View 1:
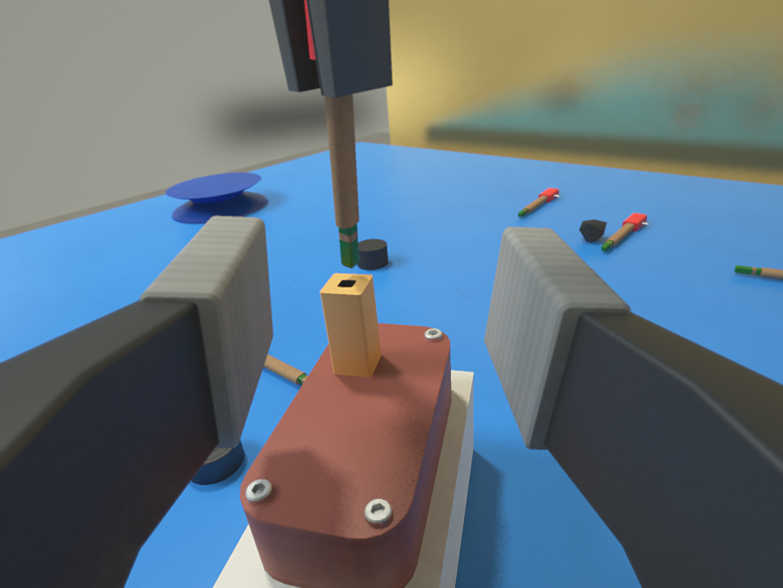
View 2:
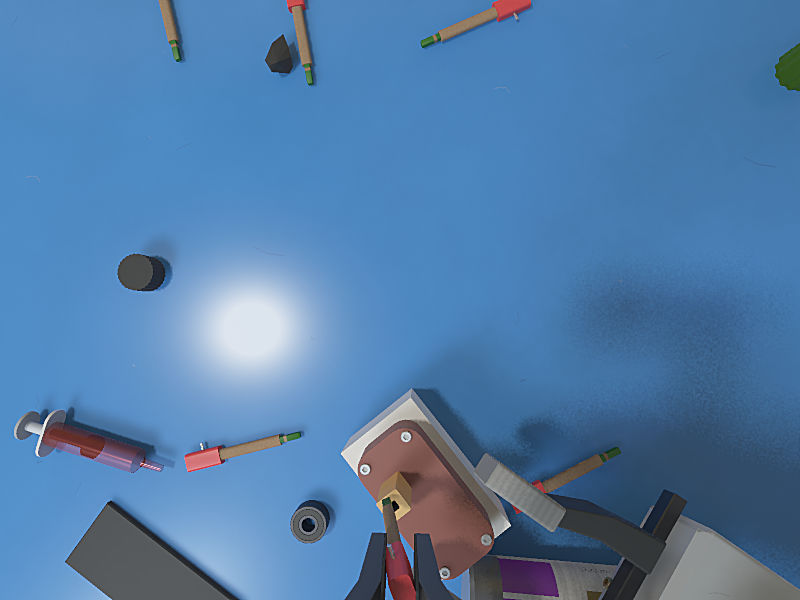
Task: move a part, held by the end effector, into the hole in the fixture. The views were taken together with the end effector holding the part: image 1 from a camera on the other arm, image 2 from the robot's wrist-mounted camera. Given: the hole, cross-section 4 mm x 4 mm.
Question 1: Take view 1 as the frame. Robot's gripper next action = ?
Swing the part's tail end 3° left and 7° to the far side, pivoting on its leading end. Roll it 17° counterclockwise, as seen from its tail end. Shift the part 2 mm left and 4 mm to the near side. Then push it straight in.
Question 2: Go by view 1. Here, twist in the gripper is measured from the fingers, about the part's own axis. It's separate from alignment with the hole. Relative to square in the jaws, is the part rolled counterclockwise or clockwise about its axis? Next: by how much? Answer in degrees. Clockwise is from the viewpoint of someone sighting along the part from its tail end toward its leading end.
22° counterclockwise
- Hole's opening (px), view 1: (346,283)
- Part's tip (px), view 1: (350,264)
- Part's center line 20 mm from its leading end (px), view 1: (345,189)
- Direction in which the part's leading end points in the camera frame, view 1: [0.01, 0.82, 0.58]
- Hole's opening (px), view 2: (393,506)
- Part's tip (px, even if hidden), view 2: (386,501)
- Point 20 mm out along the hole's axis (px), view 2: (390,526)
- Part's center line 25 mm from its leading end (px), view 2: (391,527)
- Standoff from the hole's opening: 3 mm
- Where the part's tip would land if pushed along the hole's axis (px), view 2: (387,498)
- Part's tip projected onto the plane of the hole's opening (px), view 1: (351,276)
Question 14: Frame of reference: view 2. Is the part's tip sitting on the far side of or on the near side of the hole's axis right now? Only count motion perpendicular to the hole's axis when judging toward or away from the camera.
Near side
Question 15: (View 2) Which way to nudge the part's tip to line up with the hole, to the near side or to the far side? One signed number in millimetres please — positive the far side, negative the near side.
3
